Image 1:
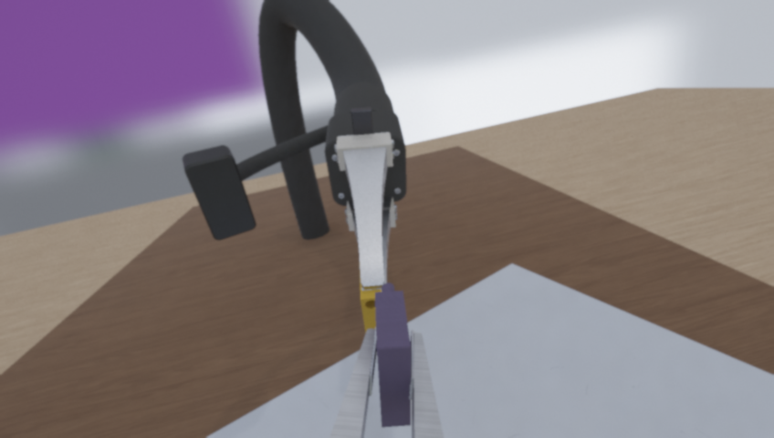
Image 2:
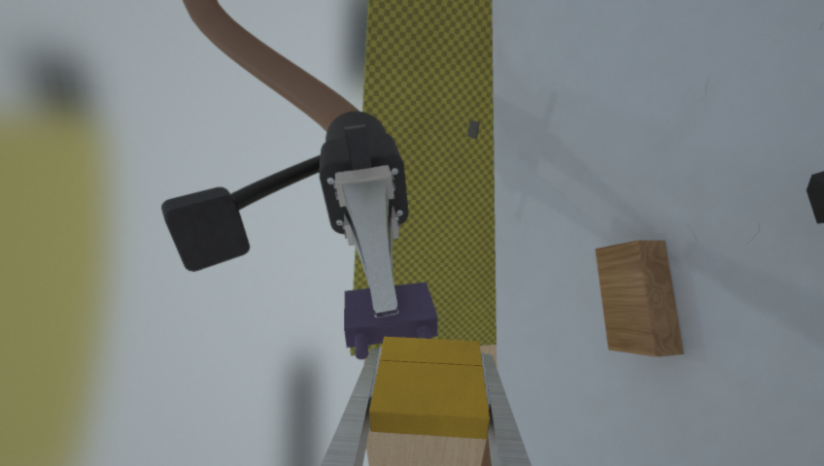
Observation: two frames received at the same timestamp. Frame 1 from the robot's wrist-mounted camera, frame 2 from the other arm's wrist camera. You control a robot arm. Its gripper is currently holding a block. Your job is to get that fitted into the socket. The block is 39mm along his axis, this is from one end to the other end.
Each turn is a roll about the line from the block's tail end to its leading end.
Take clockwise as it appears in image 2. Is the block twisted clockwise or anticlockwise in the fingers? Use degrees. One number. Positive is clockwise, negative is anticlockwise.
+4
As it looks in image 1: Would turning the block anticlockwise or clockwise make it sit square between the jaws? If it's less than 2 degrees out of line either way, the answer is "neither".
Clockwise
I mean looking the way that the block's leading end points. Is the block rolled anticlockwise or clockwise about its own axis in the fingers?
Anticlockwise
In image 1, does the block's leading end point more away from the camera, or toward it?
Away
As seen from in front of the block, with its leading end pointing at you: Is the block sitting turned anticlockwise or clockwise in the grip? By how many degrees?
4 degrees clockwise
